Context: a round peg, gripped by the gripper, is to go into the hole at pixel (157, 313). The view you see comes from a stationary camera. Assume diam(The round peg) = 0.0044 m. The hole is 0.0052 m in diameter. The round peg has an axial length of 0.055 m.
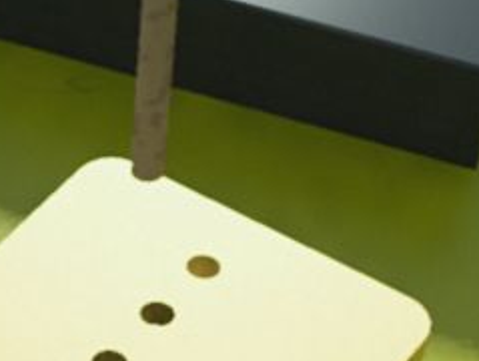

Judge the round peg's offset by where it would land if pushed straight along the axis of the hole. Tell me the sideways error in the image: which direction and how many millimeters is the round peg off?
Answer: Left, 3.0 mm
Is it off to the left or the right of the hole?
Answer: left
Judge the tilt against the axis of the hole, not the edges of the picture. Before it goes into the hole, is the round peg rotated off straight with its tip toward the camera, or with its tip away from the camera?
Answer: It's rotated with its tip toward the camera.
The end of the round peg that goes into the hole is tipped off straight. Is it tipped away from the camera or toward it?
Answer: toward
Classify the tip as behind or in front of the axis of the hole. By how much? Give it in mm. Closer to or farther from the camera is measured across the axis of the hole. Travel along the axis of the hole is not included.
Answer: behind, 2.9 mm
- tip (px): [146, 172]
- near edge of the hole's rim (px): [156, 327]
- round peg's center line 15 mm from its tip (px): [153, 79]
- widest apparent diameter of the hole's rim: 37 px
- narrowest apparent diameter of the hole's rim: 26 px
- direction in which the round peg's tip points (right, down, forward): [-0.07, 0.74, 0.67]
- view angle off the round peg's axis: 53°
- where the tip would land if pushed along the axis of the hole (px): [137, 297]
